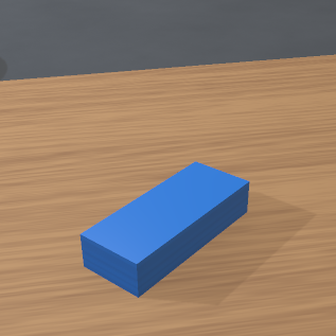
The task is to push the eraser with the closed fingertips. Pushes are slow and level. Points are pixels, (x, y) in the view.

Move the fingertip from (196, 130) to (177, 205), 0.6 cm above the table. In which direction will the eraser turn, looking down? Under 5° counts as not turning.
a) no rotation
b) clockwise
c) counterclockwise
b
